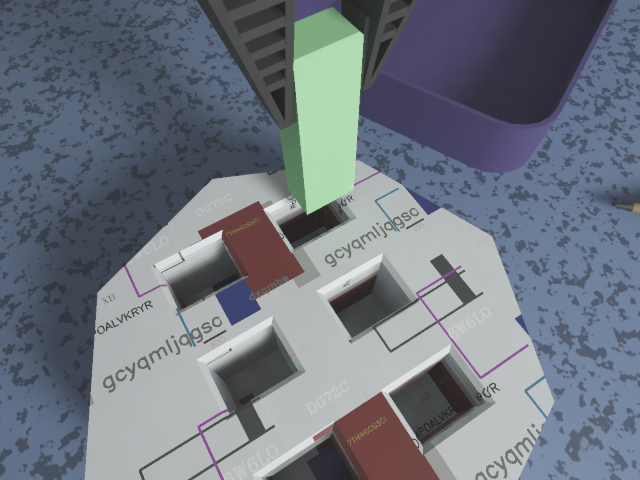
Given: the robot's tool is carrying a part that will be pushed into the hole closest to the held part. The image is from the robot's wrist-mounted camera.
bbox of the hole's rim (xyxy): [269, 182, 350, 247]
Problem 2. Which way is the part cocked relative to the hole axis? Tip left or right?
right
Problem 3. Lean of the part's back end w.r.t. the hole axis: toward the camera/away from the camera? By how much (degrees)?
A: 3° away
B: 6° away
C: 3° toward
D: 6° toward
A
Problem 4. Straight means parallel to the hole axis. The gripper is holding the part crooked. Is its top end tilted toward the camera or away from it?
away
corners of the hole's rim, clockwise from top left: (269, 210), (324, 182), (350, 216), (293, 247)
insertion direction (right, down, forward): [0.00, 0.45, 0.89]
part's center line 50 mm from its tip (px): (316, 87)
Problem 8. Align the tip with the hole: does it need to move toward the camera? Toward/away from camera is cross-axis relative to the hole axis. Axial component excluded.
yes
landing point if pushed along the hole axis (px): (320, 196)
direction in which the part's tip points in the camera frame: [0.03, 0.49, 0.87]
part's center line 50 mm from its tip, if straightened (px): (321, 93)
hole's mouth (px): (309, 213)
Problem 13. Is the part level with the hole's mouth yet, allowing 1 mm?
no
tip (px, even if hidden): (320, 190)
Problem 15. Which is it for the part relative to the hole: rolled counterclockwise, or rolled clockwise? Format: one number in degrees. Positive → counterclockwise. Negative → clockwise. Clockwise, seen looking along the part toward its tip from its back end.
1
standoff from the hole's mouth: 4.1 mm
